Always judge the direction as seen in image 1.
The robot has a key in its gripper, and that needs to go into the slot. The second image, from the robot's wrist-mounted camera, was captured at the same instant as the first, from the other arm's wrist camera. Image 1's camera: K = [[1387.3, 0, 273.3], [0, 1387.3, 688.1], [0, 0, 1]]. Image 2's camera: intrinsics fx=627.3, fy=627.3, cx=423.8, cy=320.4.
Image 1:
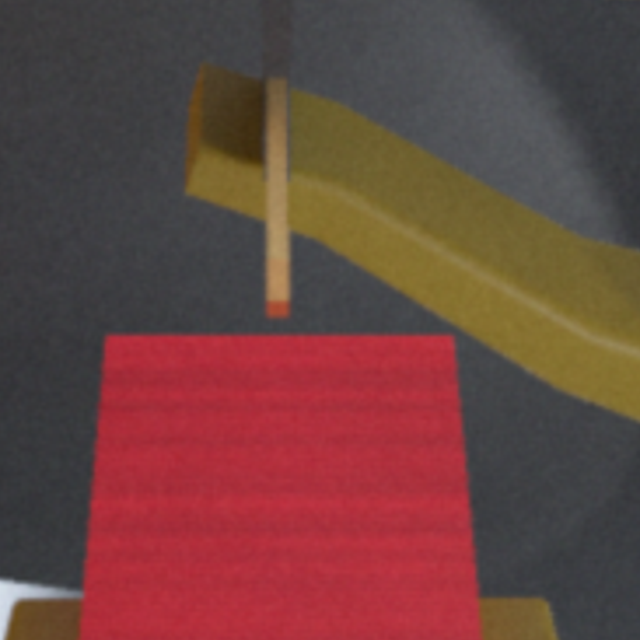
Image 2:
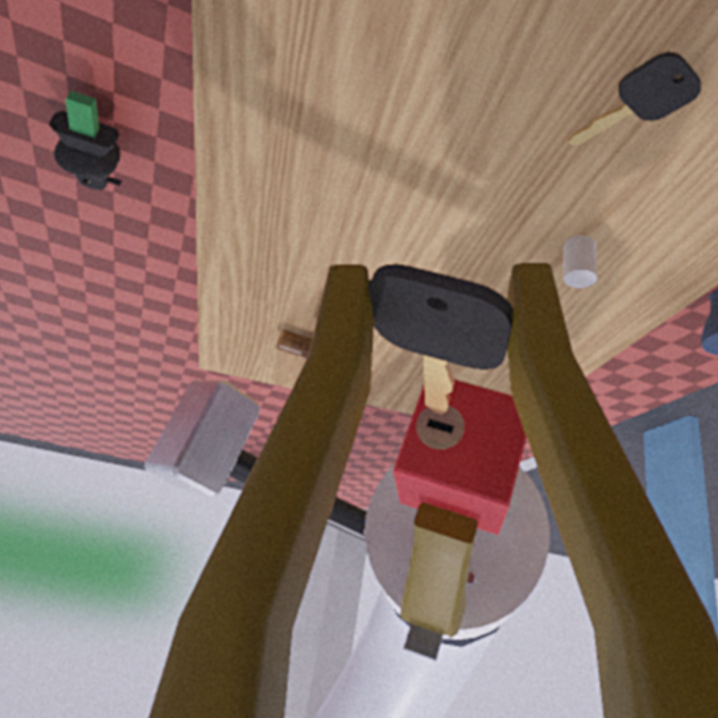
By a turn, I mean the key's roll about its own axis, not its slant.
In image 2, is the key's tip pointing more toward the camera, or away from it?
away
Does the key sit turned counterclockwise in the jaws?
yes
